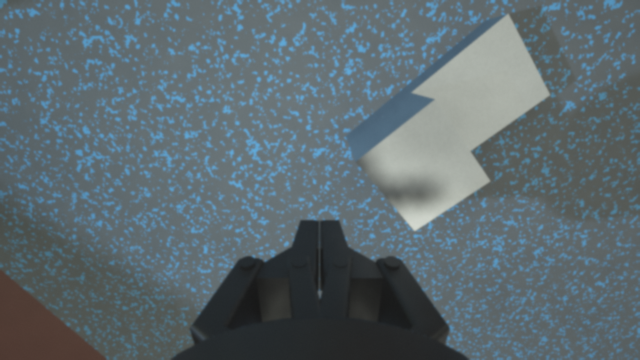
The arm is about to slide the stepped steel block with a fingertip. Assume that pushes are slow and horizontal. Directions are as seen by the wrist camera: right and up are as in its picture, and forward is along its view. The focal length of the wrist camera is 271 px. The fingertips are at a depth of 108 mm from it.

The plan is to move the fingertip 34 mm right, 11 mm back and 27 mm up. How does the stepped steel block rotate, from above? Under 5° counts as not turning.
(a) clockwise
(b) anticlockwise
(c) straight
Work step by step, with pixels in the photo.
The push goes from [319, 240] to [415, 171].
In the photo, it goes mostly right.
The center of mass is at [428, 134]. Projected to the push's height, it's at [448, 146].
The push's line passes through the center of mass.
Pushing right, through the center of mass, slides it with almost no turn.
Answer: c

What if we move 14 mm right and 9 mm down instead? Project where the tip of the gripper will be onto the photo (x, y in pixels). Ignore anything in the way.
[354, 262]
